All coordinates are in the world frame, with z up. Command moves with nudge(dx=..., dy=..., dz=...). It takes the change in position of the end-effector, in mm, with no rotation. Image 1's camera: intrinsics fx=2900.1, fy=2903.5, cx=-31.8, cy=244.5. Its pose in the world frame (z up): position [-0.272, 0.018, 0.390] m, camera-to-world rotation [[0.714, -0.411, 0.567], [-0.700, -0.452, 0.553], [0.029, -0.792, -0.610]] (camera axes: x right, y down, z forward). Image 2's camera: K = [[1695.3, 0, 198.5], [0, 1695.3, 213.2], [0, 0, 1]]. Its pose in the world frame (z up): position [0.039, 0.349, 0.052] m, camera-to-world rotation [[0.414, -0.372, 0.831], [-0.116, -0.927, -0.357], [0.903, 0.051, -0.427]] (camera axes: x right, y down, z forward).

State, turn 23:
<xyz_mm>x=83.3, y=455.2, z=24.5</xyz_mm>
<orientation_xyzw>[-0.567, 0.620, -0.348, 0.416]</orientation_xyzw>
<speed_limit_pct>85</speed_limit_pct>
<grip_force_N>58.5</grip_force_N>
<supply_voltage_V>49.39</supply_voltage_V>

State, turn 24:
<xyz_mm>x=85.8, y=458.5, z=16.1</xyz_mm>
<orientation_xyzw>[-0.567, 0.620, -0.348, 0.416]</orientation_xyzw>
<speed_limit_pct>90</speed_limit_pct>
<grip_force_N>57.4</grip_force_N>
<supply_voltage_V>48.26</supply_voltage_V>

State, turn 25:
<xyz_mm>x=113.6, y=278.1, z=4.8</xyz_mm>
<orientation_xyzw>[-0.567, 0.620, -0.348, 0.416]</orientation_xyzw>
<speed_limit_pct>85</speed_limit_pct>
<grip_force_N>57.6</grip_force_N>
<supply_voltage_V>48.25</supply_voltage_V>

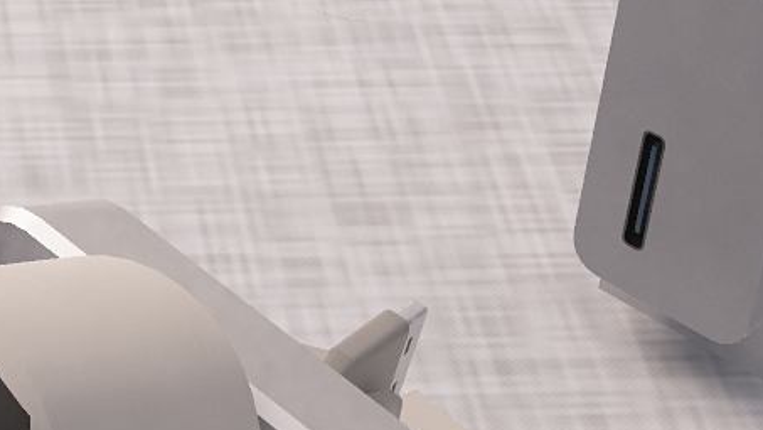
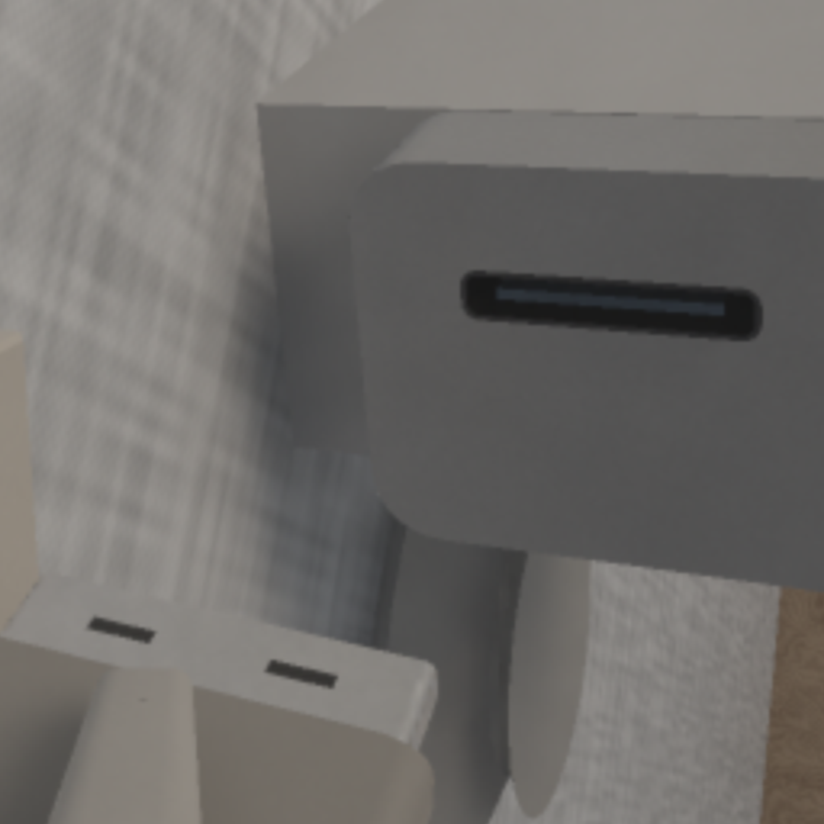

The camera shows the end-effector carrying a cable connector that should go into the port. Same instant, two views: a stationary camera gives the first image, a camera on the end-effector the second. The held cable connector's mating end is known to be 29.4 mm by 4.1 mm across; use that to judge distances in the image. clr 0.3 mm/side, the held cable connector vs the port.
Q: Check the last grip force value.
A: 57.6 N
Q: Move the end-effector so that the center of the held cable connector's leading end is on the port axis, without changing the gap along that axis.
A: nudge(dx=0.0, dy=-7.2, dz=10.2)
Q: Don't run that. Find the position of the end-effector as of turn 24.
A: x=85.8, y=458.5, z=16.1
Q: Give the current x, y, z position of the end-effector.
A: x=113.6, y=278.1, z=4.8
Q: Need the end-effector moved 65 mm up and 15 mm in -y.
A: nudge(dx=0.0, dy=-15.0, dz=65.0)
